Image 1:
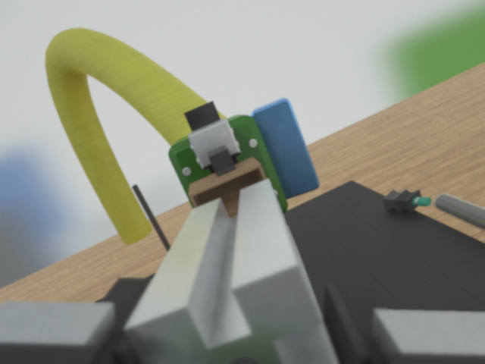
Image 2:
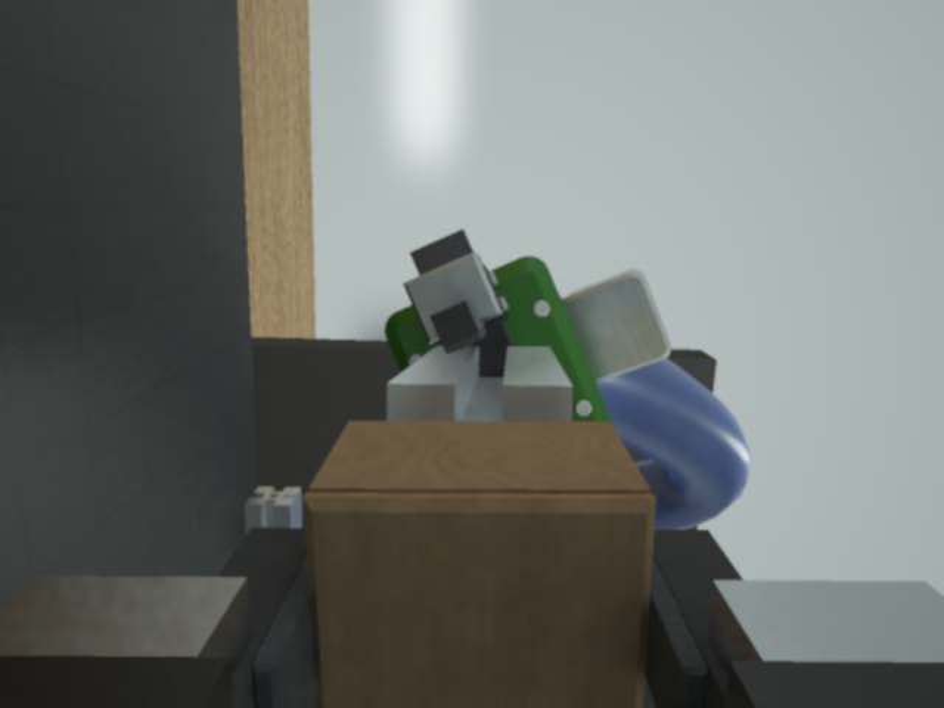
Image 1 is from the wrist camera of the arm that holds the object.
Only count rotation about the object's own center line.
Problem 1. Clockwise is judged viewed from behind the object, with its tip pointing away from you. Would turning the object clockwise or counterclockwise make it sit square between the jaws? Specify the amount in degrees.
Clockwise, 23.5 deg
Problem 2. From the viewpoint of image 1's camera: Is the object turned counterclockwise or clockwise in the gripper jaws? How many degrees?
Counterclockwise, 23.5 deg
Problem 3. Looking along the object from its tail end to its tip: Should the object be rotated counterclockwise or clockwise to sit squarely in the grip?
Clockwise
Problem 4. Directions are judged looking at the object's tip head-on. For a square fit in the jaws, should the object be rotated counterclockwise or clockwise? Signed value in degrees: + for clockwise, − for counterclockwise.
-23.5
